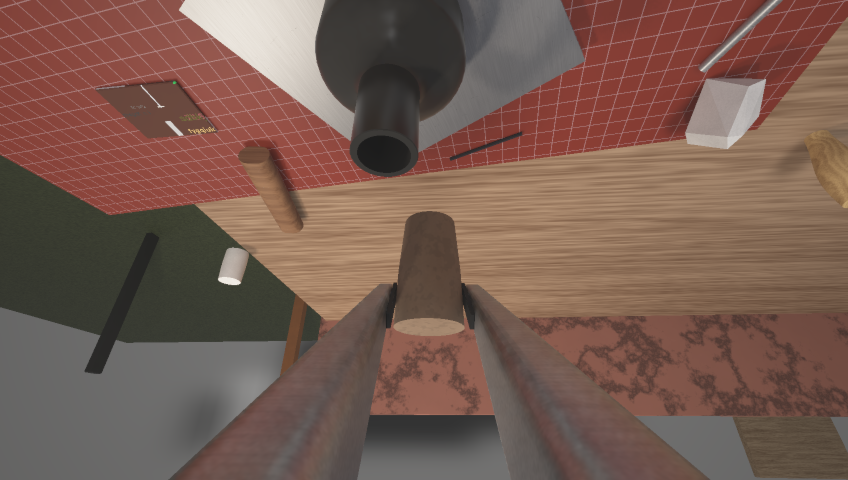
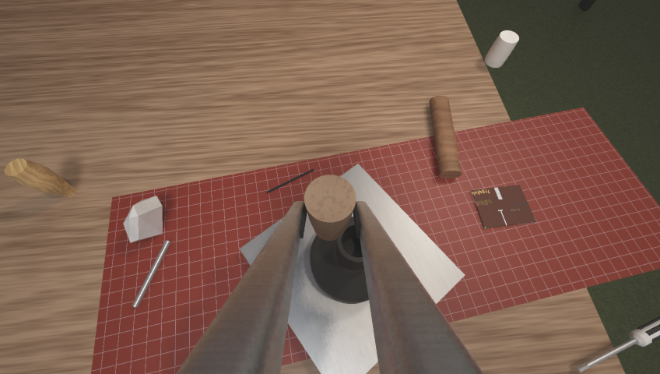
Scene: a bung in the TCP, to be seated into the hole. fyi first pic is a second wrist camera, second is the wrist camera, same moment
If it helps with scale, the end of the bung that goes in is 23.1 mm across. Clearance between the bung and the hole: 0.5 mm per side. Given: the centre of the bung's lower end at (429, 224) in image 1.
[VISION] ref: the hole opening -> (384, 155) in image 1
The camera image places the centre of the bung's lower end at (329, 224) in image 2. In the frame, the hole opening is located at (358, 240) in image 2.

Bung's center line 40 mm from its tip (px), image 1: (428, 323)
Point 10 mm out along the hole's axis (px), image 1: (382, 172)
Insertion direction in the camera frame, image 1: [0.01, -0.87, 0.49]
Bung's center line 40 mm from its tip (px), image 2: (330, 198)
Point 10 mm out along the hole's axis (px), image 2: (359, 237)
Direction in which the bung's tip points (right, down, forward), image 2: [-0.01, 0.43, 0.90]
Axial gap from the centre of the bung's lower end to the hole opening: 35.2 mm
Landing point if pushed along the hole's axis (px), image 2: (329, 239)
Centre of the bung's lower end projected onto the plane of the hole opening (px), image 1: (429, 157)
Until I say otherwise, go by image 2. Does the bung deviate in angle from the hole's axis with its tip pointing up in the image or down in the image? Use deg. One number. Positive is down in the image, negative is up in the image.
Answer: 0.8
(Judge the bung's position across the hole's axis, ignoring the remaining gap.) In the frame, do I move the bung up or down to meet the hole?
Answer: down
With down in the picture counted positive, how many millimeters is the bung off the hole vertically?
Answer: -1.1 mm
